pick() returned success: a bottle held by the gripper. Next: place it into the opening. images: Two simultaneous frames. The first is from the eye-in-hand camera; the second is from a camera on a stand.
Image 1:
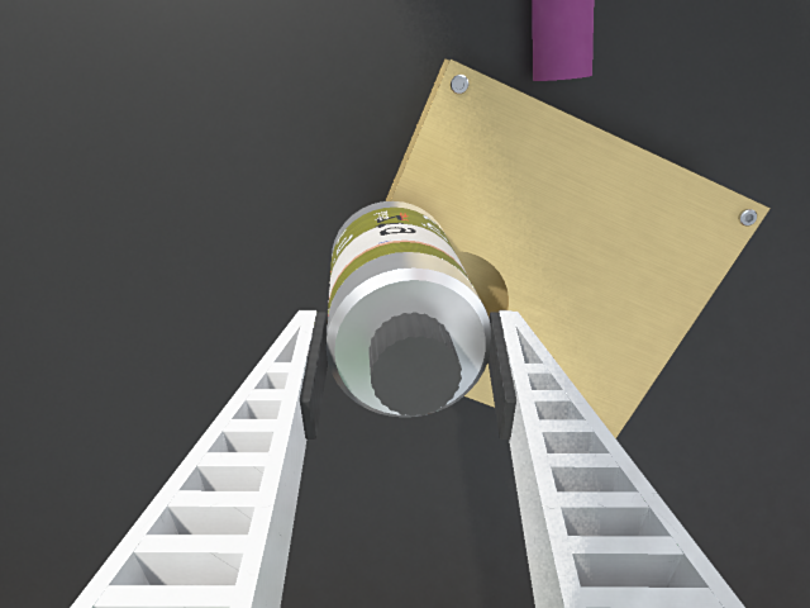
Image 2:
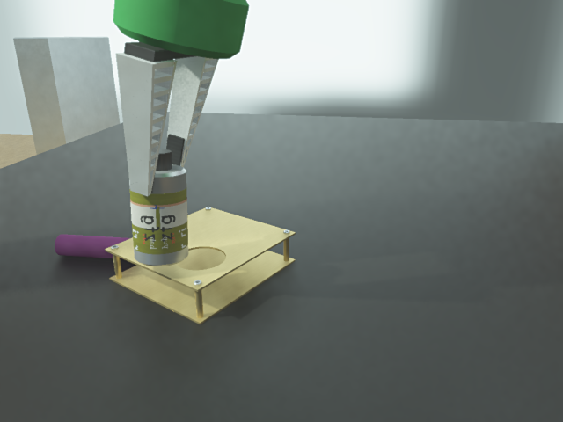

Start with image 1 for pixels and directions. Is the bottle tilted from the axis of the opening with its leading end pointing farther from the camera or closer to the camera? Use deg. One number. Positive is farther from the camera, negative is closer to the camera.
-1
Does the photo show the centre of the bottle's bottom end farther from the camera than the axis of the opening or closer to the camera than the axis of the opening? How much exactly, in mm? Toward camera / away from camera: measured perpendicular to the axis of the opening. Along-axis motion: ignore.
22.4 mm closer
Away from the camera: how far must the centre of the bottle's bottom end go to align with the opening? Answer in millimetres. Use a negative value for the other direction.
22.4
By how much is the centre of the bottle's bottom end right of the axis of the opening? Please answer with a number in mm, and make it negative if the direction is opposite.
-20.1
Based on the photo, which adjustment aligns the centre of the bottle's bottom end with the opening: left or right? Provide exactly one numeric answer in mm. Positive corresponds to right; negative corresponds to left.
20.1
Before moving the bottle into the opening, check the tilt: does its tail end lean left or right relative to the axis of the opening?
Right
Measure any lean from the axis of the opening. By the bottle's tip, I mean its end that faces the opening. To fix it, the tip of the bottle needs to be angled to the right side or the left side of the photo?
It needs to be angled to the right side.
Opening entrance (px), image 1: (453, 304)
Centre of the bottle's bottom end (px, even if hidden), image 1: (390, 257)
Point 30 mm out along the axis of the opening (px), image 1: (460, 341)
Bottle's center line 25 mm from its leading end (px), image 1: (396, 285)
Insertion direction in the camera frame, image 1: [0.00, -0.38, 0.92]
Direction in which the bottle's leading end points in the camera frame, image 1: [-0.09, -0.39, 0.91]
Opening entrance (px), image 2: (200, 257)
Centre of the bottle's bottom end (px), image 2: (161, 257)
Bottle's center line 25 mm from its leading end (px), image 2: (160, 224)
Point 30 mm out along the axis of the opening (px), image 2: (197, 222)
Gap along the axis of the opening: 9.3 mm
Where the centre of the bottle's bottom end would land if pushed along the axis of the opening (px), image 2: (163, 268)
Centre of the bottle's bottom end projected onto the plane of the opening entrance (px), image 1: (391, 249)
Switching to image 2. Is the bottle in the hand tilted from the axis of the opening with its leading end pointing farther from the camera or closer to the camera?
Closer
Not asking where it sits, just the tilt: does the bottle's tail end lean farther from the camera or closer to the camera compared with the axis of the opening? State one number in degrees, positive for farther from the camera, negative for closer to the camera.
4
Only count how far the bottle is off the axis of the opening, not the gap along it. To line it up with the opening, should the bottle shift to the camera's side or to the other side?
the other side
